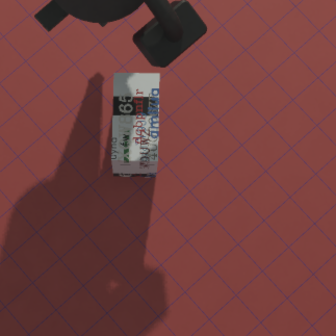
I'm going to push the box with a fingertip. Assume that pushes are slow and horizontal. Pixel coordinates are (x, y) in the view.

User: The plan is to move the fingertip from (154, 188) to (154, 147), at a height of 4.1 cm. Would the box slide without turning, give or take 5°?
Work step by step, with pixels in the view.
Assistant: In the view, it goes mostly up.
The center of mass is at (135, 126).
The push's line passes right of the center of mass.
Pushing up, right of the center of mass, turns it counterclockwise.
Answer: No.
